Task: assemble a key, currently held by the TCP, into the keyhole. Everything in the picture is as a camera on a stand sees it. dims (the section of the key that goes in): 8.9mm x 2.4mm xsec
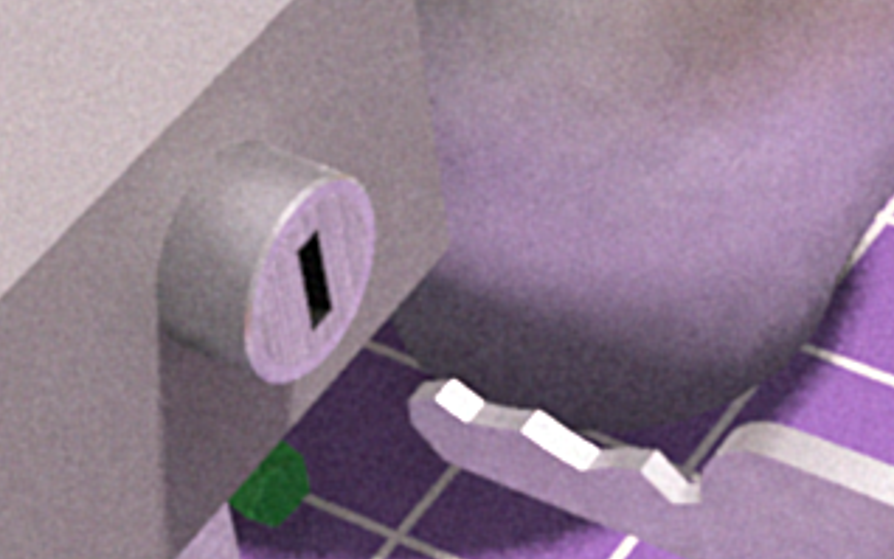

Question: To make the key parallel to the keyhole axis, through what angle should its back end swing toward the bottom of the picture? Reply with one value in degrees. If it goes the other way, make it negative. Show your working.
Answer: Tip at (418, 402)
30 mm back along its center line: (730, 528)
If it were straight, that would be at (729, 527)
The difference has a component of 0.2 px toward the bottom of the picture
At about 12.5 px/mm, that's 0.2 / 12.5 = 0.0 mm
Its back end leans asin(0.0 / 30) = 0° that way
=> 0
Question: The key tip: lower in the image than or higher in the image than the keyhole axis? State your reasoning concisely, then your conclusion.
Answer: Tip at (418, 402), keyhole at (314, 280)
Gap along the axis ≈ 8.4 mm
Pushed straight in, it lands at (335, 369)
Its miss has a component of 74.3 px toward the bottom of the picture
Scale that way ≈ 11.99 px/mm
Offset = 74.3 / 11.99 = 6.2 mm
=> Lower
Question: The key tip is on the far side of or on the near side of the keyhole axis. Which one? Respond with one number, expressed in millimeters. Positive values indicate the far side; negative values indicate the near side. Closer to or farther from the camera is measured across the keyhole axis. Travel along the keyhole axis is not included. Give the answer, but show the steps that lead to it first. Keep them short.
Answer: Tip at (418, 402), keyhole at (314, 280)
Gap along the axis ≈ 8.4 mm
Pushed straight in, it lands at (335, 369)
Its miss has a component of 52.1 px to the far side
Scale that way ≈ 5.76 px/mm
Offset = 52.1 / 5.76 = 9.0 mm
=> 9.0
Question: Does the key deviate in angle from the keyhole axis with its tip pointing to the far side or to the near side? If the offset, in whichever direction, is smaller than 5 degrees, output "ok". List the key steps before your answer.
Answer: If it were straight, the key would be seen about 63° from end-on
It's seen about 64° from end-on
Its back end leans 64 - 63 = 1° to the far side, so its tip points to the near side
=> ok
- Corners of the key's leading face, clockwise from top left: (424, 382), (427, 404), (411, 422), (408, 400)
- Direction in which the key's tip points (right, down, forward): [-0.85, -0.34, 0.40]
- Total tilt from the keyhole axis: 0 degrees
